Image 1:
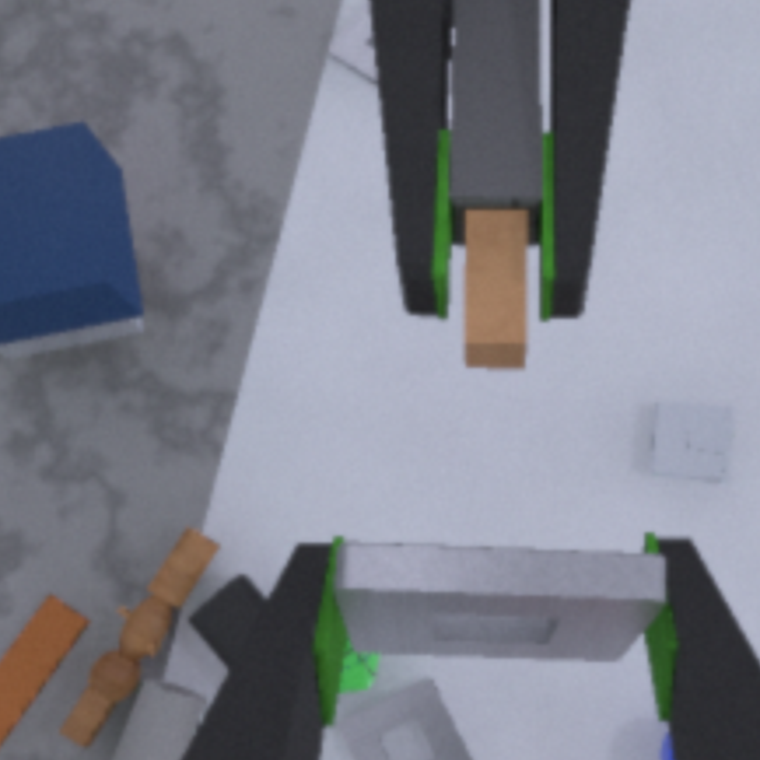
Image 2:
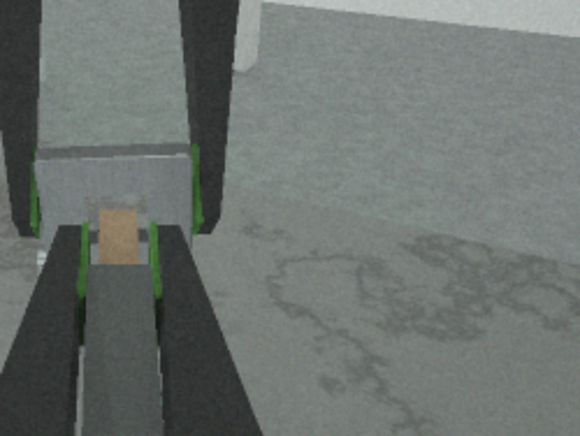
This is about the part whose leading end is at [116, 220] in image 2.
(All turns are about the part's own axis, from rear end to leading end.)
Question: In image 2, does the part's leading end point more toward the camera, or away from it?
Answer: toward
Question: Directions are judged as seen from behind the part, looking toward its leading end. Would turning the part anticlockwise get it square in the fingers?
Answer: yes
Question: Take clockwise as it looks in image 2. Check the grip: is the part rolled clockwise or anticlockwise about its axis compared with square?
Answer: anticlockwise
